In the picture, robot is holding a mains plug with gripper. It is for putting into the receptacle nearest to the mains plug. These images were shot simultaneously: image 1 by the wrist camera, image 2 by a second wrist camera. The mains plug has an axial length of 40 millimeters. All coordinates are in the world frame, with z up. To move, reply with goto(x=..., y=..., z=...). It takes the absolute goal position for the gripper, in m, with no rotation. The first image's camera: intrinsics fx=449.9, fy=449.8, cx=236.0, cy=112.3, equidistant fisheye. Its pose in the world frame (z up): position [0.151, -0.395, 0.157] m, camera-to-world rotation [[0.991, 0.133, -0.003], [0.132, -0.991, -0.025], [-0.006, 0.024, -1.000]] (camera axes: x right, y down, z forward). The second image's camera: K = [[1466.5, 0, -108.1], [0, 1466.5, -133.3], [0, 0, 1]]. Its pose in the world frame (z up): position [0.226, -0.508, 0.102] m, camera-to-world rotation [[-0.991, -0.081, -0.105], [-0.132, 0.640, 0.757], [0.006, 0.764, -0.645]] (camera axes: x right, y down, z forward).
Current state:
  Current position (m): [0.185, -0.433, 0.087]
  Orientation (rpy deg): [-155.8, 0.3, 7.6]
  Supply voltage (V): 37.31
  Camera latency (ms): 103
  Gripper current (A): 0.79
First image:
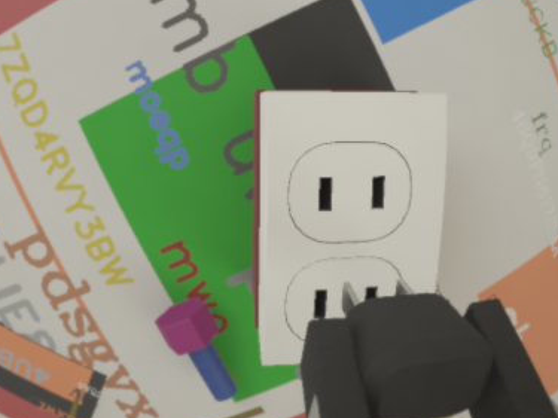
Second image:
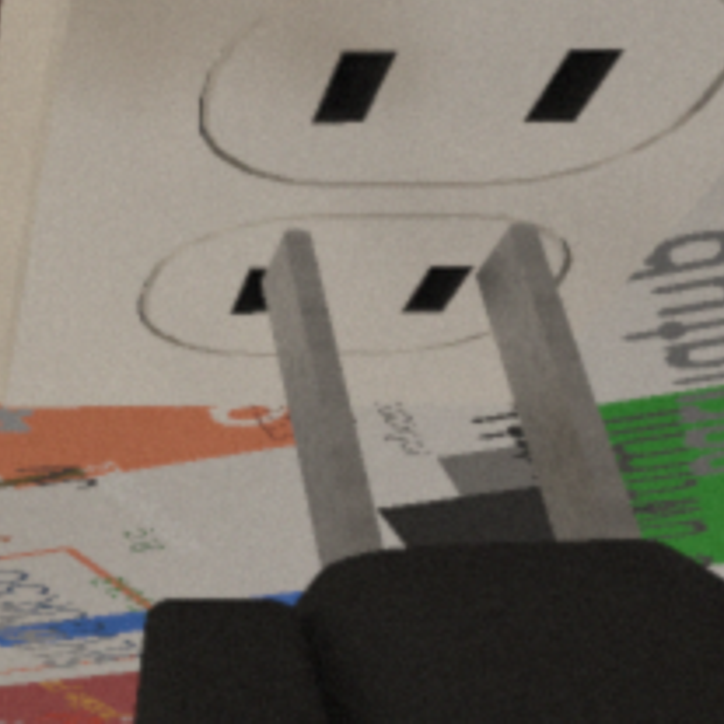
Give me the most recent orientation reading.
[-155.8, 0.3, 7.6]
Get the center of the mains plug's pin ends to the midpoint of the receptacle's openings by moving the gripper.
goto(x=0.182, y=-0.439, z=0.080)
